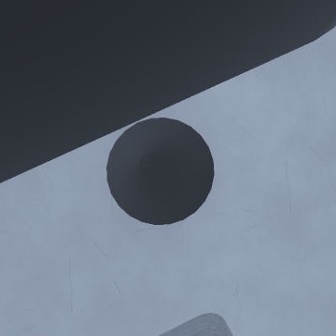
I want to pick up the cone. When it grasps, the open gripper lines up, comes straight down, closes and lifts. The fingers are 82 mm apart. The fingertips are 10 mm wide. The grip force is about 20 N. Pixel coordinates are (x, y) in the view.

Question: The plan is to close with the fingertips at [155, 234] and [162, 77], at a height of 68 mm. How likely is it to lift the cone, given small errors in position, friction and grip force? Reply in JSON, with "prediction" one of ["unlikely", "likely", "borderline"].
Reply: {"prediction": "borderline"}
